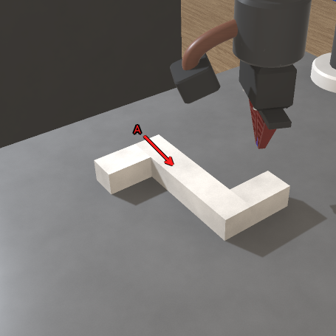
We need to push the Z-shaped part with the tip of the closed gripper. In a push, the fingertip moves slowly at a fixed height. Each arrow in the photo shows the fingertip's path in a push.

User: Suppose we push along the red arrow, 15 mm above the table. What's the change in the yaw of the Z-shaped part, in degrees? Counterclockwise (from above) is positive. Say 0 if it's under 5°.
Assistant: 0
